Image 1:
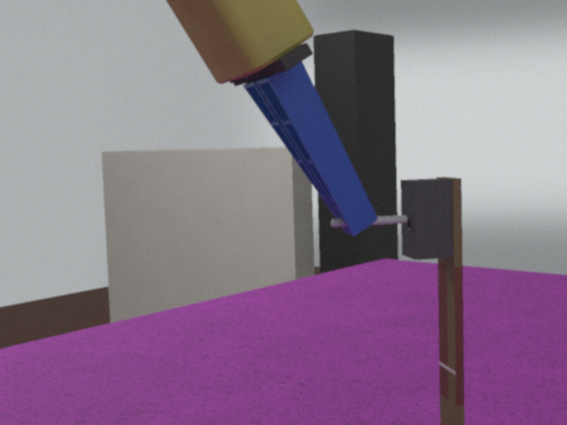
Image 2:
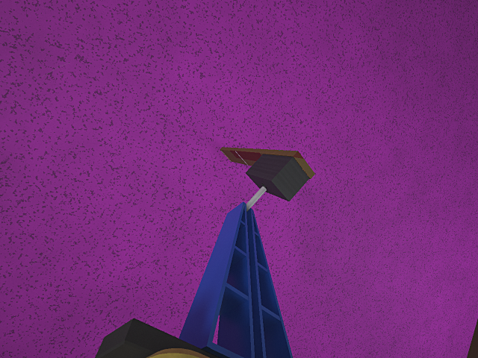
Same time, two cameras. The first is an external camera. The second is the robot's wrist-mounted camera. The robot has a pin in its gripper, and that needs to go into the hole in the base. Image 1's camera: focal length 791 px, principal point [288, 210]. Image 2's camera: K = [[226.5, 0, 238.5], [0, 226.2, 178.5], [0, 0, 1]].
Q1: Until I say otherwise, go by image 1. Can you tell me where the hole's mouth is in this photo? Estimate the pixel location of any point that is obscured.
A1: [408, 224]
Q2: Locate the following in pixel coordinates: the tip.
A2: [406, 219]
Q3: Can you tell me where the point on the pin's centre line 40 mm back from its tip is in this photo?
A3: [334, 223]
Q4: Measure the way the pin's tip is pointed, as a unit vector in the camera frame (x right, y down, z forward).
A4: [0.97, -0.05, 0.22]
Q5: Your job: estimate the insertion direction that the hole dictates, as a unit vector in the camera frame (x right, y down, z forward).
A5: [0.97, -0.05, 0.22]
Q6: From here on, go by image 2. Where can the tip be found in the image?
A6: [265, 187]
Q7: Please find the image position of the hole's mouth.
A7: [263, 185]
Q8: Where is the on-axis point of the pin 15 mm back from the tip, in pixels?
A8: [251, 203]
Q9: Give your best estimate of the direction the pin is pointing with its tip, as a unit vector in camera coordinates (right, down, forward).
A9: [0.68, -0.72, 0.16]
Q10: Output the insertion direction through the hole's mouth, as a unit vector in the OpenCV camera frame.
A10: [0.68, -0.72, 0.16]
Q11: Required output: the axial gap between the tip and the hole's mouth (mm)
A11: 1.0 mm
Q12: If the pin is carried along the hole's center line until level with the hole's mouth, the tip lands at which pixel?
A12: [265, 186]
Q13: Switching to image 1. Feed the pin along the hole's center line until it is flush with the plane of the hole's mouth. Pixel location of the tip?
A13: [408, 218]
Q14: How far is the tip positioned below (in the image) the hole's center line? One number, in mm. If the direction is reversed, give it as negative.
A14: -2.8
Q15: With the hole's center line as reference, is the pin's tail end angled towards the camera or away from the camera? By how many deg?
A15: 0.0°
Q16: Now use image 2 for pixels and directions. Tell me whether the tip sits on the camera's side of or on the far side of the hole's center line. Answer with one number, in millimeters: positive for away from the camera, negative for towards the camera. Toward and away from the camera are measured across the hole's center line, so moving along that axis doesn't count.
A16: -2.4
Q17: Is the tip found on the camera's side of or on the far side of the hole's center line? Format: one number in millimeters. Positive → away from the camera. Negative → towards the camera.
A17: -2.4
